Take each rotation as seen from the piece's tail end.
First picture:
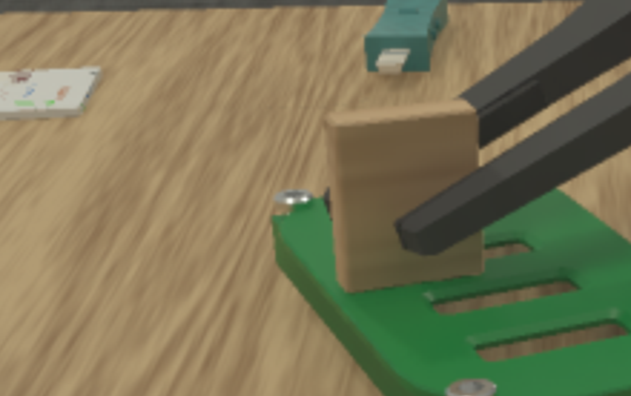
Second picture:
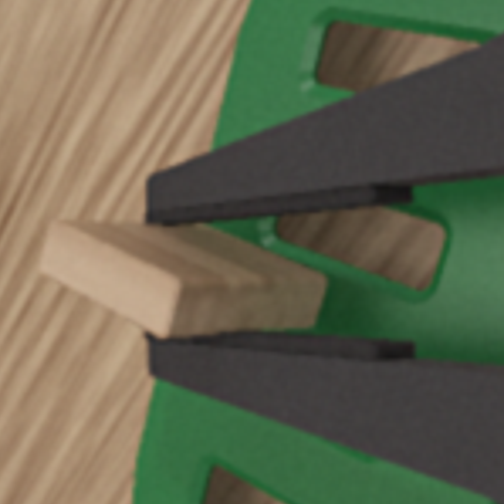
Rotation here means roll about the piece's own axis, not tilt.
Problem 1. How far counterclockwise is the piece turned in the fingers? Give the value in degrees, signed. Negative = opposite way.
-21

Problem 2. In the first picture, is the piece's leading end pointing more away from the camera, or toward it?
Away

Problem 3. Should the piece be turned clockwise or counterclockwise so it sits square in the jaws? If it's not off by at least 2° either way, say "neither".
Counterclockwise

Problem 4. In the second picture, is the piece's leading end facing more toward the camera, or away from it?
Away
